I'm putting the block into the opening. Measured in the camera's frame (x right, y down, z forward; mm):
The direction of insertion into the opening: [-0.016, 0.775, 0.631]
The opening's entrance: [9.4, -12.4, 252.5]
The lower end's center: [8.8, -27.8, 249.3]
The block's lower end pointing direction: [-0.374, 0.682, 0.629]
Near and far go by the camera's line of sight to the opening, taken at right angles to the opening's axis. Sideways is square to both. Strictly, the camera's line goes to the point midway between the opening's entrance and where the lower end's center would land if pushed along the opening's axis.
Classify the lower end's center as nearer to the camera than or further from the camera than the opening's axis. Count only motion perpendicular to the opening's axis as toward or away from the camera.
further
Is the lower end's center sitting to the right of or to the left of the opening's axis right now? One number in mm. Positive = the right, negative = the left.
-1.2
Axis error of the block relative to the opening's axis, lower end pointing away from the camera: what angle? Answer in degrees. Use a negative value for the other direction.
2.3
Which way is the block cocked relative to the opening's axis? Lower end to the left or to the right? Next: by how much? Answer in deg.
left, 21.2°
